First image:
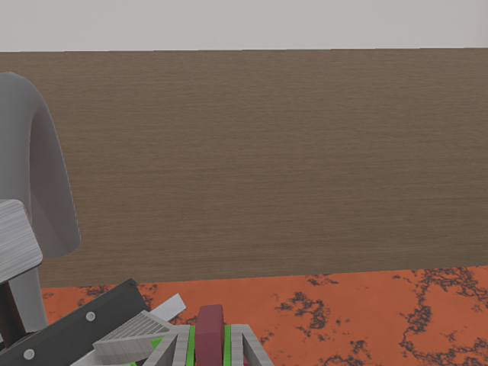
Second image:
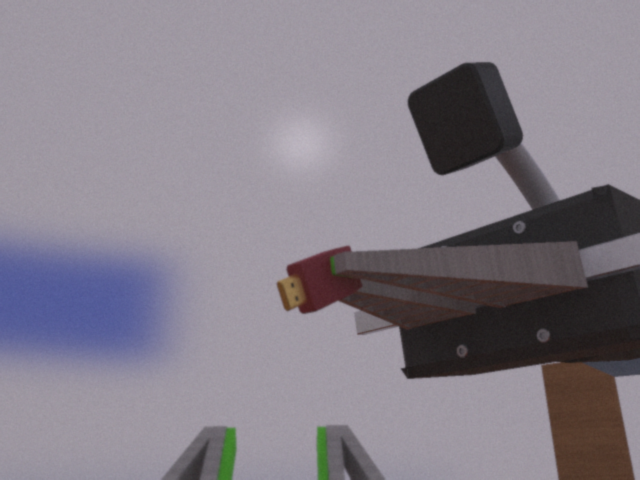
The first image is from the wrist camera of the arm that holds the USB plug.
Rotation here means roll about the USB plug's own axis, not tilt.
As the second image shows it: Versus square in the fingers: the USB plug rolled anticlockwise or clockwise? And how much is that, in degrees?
4° clockwise
